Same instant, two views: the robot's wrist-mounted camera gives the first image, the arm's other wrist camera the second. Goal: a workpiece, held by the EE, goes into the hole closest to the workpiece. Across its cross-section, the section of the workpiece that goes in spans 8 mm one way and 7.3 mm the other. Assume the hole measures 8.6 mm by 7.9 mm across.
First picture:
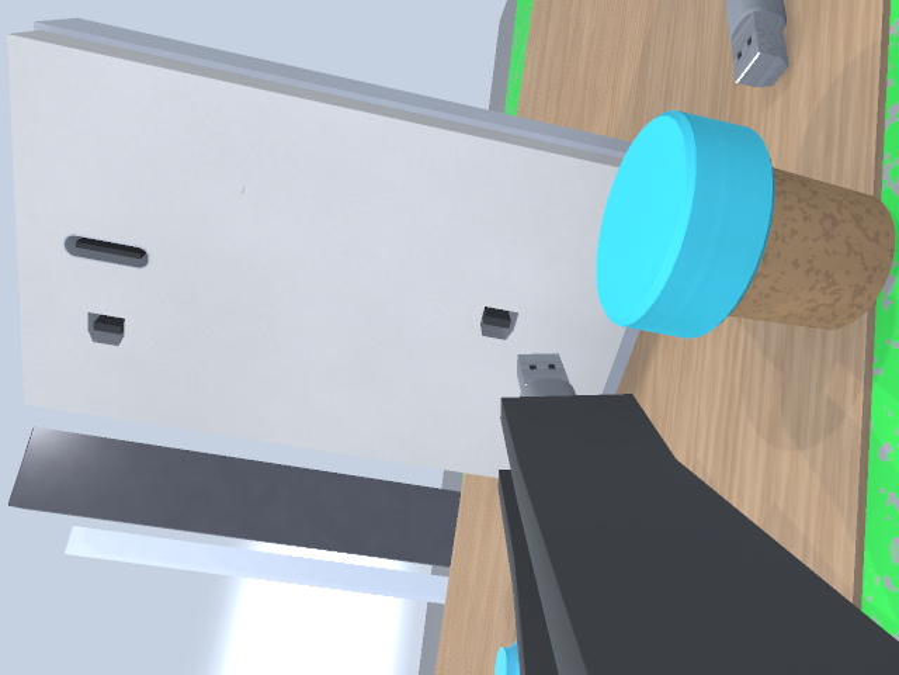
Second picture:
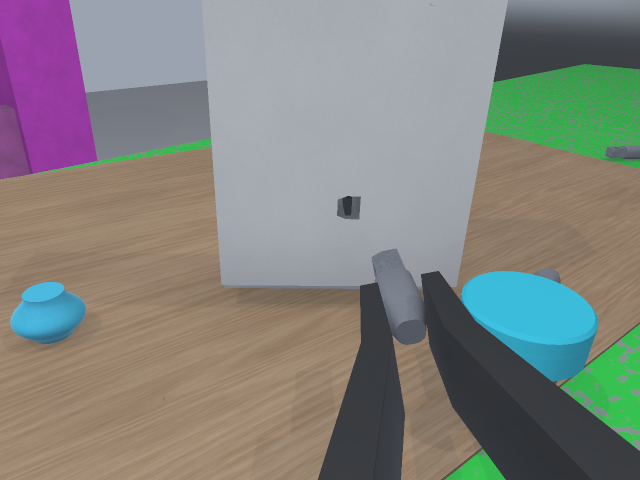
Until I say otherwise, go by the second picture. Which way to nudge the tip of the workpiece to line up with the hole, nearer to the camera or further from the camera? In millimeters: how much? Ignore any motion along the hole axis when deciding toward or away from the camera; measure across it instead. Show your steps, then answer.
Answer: The second picture: leading end at [385, 262], hole at [348, 207]
The first picture: leading end at [536, 369], hole at [497, 323]
Let g be the gap along the axis, d the offset away from the second picture's camera, and s the offset to the right in the second picture
s ≈ 6.4 mm
In the second picture it looks 17.5 mm out along the axis: 0.39 g + 0.92 d - 0.04 s = 17.5
In the first picture it looks 5.2 mm across the axis (right is positive): 0.99 d + 0.16 s = 5.2
Solving: g = 35.6 mm, d = 4.2 mm
Answer: Nearer, 4.2 mm
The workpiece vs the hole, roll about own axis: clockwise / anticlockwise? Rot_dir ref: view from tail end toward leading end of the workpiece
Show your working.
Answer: Across its leading end, its midline runs from [372, 265] to [398, 260]
Matched to the hole, that would run from [372, 262] to [398, 262]
So it's rolled about 13° anticlockwise
Answer: Anticlockwise
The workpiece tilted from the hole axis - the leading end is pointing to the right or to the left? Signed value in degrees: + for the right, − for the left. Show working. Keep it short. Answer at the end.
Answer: Leading end at [385, 262]
30 mm back along its center line: [408, 324]
If it were straight, that would be at [406, 326]
The difference has a component of 2.7 px to the right
At about 4.44 px/mm, that's 2.7 / 4.44 = 0.6 mm
Its tail end leans asin(0.6 / 30) = 1° that way, so its leading end points to the left
Answer: -1
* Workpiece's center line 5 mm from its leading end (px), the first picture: [540, 382]
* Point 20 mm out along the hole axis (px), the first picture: [507, 362]
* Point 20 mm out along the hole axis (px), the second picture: [354, 232]
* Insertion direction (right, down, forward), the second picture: [-0.04, -0.44, 0.90]
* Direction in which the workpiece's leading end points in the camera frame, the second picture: [-0.05, -0.42, 0.90]
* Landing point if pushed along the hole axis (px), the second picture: [369, 213]
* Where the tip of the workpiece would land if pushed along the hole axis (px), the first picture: [513, 298]
